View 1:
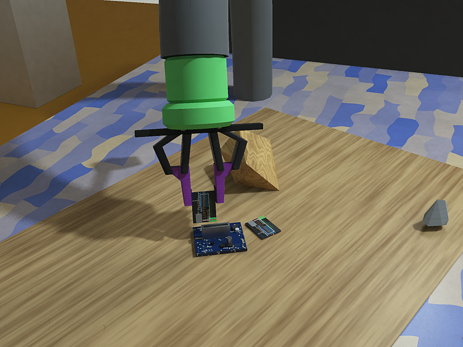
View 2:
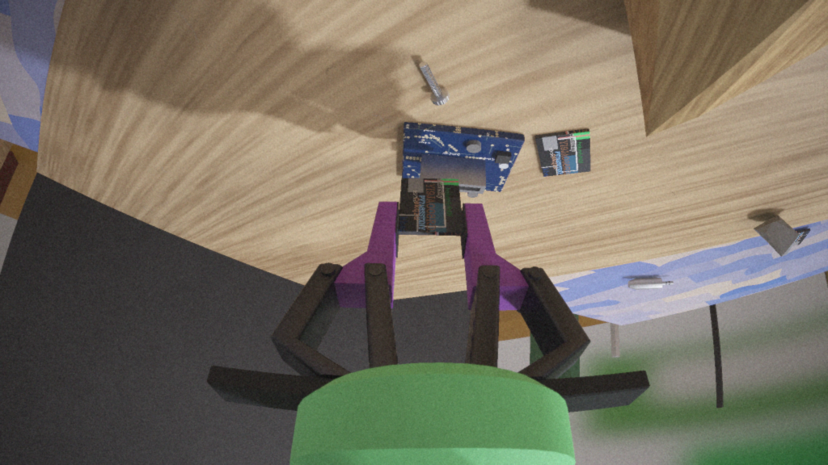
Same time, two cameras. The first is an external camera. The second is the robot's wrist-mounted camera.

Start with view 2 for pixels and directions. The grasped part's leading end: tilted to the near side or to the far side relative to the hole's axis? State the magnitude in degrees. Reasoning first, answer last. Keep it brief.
If it were straight, the grasped part would be seen about 59° from end-on
It's seen about 38° from end-on
Its back end leans 59 - 38 = 21° to the near side, so its leading end points to the far side
Answer: 21° to the far side
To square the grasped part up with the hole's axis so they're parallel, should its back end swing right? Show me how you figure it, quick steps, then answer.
Leading end at [429, 180]
30 mm back along its center line: [430, 229]
If it were straight, that would be at [425, 245]
The difference has a component of 4.8 px right
At about 2.64 px/mm, that's 4.8 / 2.64 = 1.8 mm
Its back end leans asin(1.8 / 30) = 3° that way, so its leading end points left
Answer: no
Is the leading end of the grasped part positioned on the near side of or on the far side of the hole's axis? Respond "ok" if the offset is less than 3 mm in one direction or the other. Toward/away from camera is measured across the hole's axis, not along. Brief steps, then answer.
View 2: leading end at [429, 180], hole at [452, 187]
View 1: leading end at [204, 222], hole at [215, 225]
Let g be the gap along the axis, d the offset away from view 2's camera, and s the offset to the right in view 2
s ≈ -9.8 mm
In view 2 it looks -2.8 mm out along the axis: 0.86 g + 0.51 d + 0.02 s = -2.8
In view 1 it looks 4.0 mm out along the axis: 0.8 g - 0.59 d + 0.09 s = 4.0
Solving: g = 1.0 mm, d = -6.9 mm
Answer: near side
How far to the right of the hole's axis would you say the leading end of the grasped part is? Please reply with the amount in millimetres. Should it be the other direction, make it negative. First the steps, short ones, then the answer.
Leading end at [429, 180], hole at [452, 187]
Gap along the axis ≈ 1.0 mm
Pushed straight in, it lands at [429, 177]
Its miss has a component of 22.6 px left
Scale that way ≈ 2.32 px/mm
Offset = 22.6 / 2.32 = 9.7 mm
Answer: -9.7
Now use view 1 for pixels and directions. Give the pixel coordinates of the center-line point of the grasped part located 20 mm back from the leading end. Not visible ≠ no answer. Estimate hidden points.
[203, 203]
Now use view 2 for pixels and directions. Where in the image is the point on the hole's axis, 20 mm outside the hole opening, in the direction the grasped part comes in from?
[450, 228]
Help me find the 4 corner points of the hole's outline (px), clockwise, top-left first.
[424, 183], [480, 188], [479, 191], [423, 186]
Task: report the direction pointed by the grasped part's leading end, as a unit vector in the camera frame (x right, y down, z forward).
[0.02, -0.71, 0.71]
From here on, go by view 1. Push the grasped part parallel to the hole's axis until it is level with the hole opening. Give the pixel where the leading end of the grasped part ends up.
[204, 222]
